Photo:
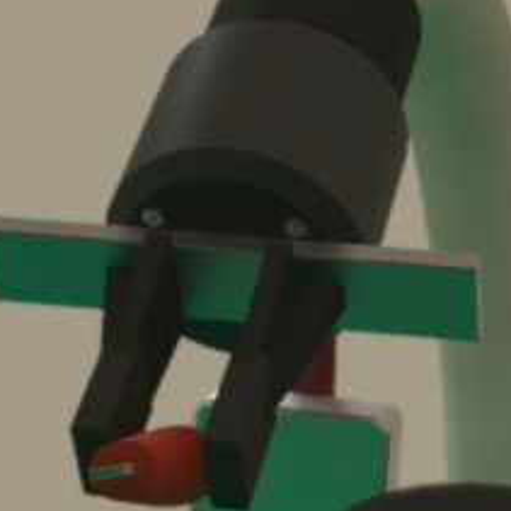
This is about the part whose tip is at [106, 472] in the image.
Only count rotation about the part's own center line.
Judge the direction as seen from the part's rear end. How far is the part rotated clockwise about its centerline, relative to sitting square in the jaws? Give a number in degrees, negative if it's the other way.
+14.5

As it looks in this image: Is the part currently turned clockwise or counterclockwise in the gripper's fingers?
Counterclockwise

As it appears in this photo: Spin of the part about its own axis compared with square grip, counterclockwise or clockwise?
Counterclockwise

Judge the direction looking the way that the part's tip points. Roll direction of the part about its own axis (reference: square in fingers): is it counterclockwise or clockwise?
Clockwise
